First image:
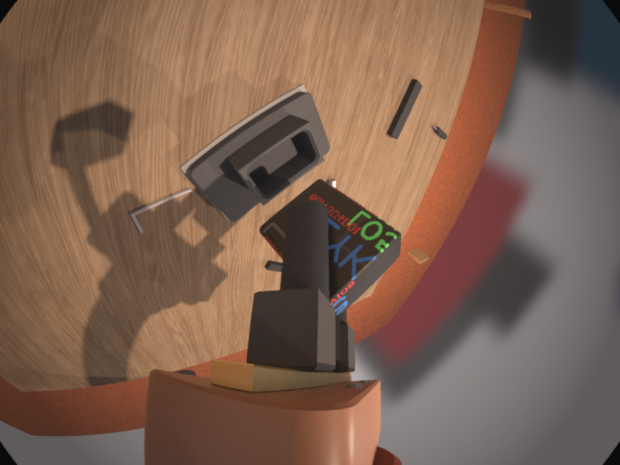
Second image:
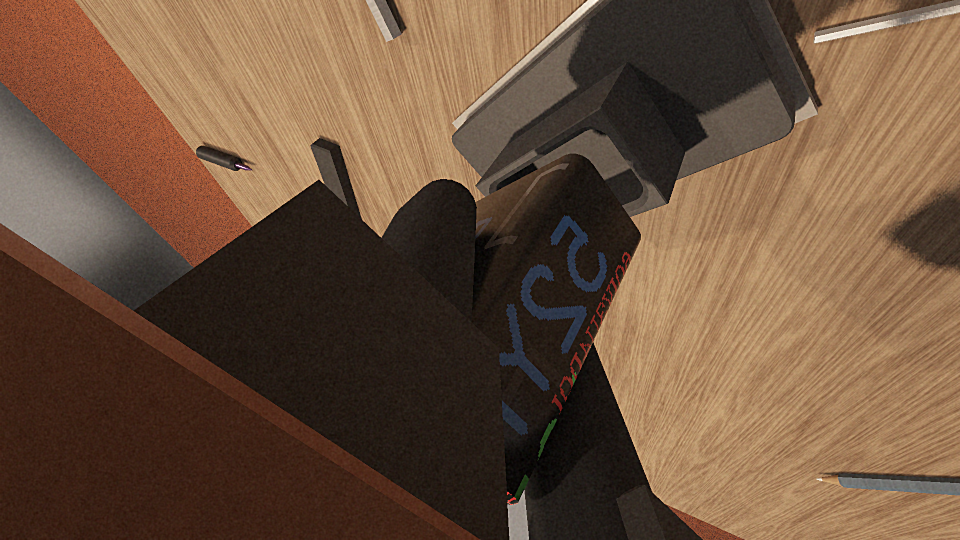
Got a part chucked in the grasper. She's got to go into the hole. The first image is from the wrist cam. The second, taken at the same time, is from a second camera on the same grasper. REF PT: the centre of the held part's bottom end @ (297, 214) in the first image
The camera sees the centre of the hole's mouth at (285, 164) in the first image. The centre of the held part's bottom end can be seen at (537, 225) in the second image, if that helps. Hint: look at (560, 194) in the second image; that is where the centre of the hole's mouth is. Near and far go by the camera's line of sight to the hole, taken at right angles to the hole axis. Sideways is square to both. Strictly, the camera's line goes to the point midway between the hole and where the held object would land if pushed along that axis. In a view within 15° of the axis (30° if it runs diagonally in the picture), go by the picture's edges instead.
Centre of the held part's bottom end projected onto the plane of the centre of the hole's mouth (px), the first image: (272, 189)
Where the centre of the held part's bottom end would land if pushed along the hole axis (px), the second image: (581, 148)
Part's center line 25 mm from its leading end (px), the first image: (324, 238)
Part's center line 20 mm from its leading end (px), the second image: (497, 283)
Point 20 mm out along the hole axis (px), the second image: (537, 234)
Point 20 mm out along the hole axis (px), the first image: (300, 175)

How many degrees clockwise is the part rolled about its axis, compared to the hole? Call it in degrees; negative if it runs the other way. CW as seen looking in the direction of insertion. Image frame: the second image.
1

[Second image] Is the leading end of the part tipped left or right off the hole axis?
Right

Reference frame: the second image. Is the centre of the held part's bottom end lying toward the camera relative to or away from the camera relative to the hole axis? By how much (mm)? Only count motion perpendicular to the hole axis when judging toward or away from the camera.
20 mm toward

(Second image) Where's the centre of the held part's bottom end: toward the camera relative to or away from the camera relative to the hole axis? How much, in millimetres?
20 mm toward

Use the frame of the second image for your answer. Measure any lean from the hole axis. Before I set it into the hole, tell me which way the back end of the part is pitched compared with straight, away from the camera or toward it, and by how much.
Away from the camera by 2°
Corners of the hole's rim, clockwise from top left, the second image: (488, 190), (596, 127), (648, 198), (534, 241)
